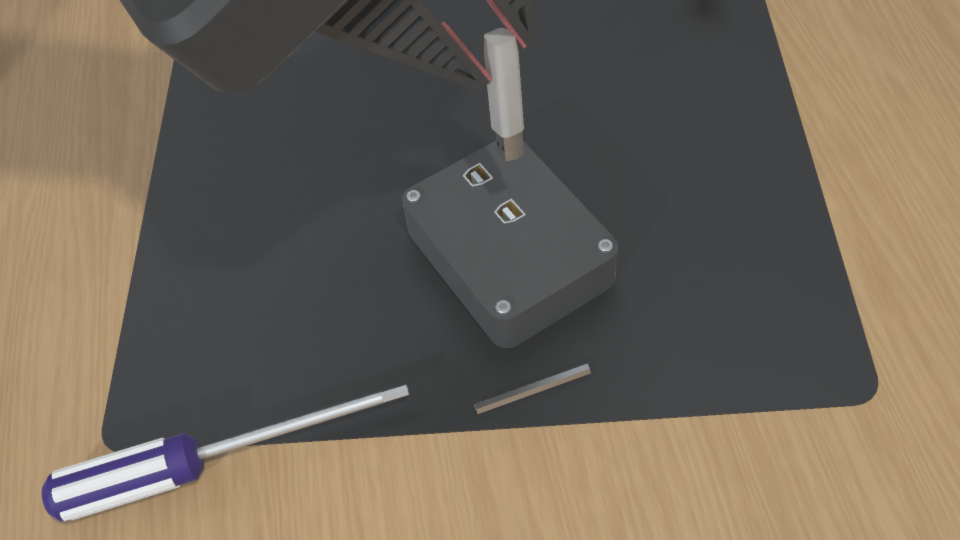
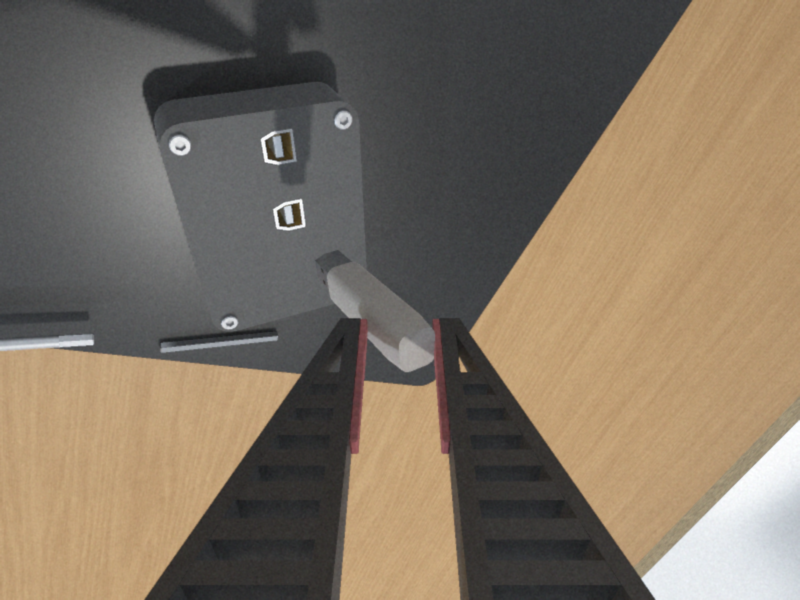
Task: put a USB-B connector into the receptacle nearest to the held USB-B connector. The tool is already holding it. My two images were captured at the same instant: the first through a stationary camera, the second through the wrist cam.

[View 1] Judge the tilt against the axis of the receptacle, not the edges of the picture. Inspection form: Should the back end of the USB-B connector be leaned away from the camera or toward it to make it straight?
The back end should be leaned 11° toward the camera.
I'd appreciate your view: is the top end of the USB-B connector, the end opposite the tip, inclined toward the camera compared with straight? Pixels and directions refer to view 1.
No
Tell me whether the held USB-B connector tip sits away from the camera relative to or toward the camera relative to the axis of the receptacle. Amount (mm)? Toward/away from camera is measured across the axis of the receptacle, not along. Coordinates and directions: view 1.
1.7 mm away
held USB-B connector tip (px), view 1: (509, 154)
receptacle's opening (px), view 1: (508, 212)
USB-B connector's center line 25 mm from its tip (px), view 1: (505, 99)
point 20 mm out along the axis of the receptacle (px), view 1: (506, 180)
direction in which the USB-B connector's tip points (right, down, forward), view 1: [0.09, 0.71, 0.70]
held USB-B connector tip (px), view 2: (327, 265)
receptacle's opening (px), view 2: (289, 216)
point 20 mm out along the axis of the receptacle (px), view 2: (306, 246)
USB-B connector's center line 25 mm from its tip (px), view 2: (365, 300)
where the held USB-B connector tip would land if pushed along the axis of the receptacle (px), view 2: (297, 213)
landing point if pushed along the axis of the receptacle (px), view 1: (513, 208)
